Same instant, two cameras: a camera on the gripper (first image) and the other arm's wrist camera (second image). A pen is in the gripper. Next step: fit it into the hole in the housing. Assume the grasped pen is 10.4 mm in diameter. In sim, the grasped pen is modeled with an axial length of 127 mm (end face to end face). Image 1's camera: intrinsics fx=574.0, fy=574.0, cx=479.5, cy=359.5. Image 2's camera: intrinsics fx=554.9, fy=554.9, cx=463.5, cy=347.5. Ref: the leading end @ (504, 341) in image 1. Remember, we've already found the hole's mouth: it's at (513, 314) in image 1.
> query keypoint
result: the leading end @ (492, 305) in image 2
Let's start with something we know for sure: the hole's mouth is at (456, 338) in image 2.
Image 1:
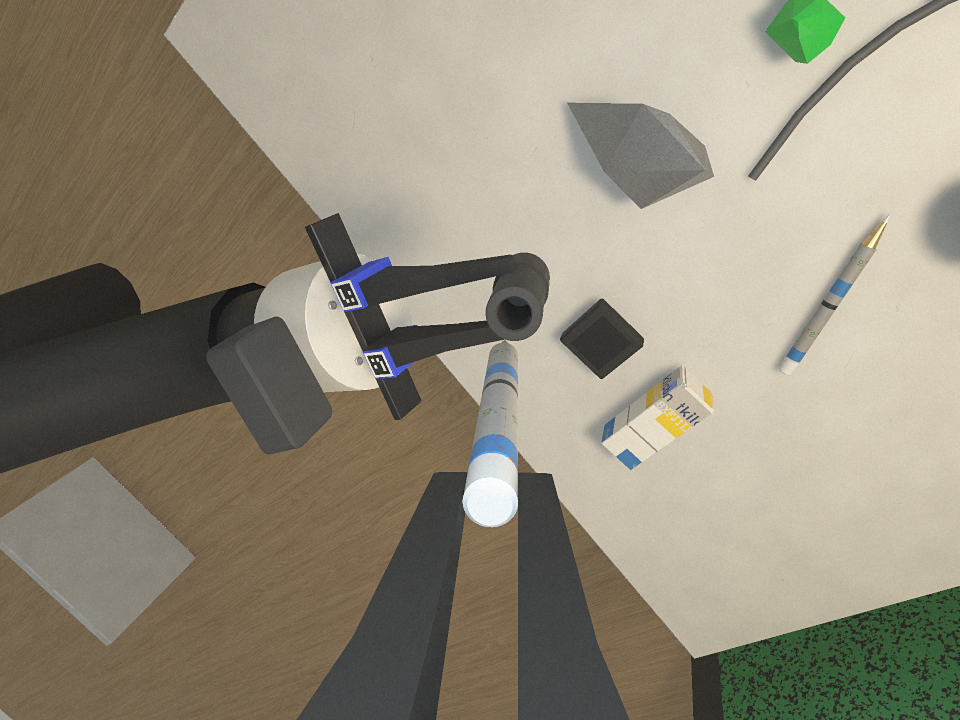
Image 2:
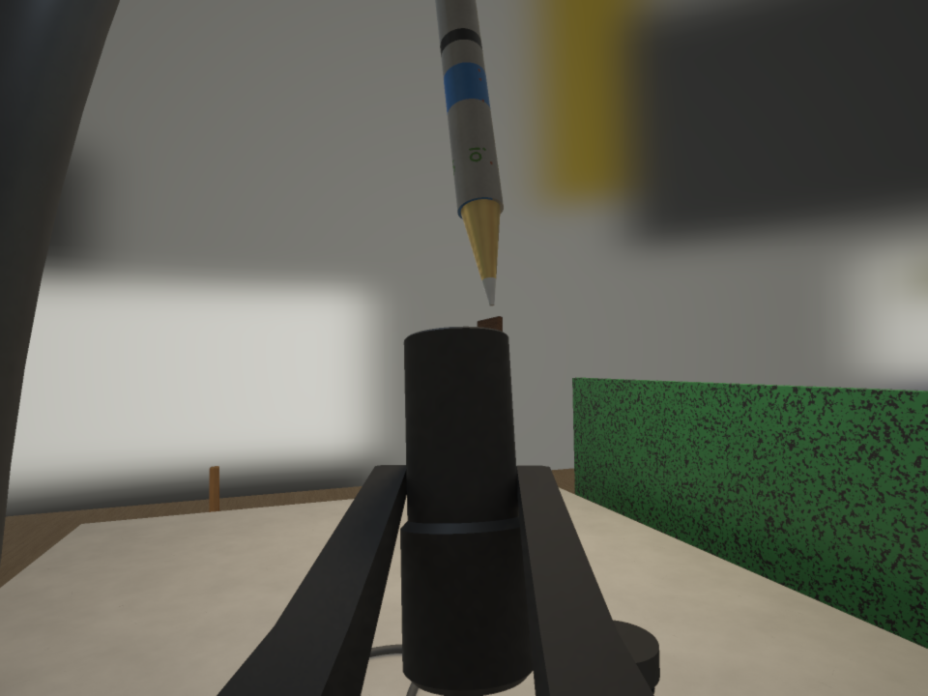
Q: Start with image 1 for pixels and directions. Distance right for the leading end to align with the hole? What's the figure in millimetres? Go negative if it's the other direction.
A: 1
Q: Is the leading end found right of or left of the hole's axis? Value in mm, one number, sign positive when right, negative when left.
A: -1
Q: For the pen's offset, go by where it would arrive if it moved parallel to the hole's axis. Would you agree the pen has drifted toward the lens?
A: No
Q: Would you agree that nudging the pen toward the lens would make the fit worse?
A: No
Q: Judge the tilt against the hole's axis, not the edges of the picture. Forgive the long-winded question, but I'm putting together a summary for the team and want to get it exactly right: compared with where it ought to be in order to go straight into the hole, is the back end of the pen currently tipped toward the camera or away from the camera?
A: Toward
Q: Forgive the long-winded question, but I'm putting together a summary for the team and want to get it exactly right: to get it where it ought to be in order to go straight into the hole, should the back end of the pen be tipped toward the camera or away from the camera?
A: Away
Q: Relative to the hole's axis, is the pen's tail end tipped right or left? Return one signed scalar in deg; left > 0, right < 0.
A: -3
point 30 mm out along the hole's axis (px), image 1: (507, 337)
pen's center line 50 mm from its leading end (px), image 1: (501, 379)
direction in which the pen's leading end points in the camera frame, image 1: [0.06, -0.27, 0.96]
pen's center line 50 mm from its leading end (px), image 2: (468, 110)
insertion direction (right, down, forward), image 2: [0.04, 0.98, -0.20]
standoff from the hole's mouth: 6 mm
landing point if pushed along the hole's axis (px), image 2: (493, 330)
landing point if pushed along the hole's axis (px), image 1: (506, 336)
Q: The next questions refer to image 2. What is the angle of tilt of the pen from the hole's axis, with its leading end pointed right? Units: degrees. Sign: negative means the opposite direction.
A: 3
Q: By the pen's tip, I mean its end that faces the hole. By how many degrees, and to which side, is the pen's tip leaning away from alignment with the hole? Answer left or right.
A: 3 degrees, right
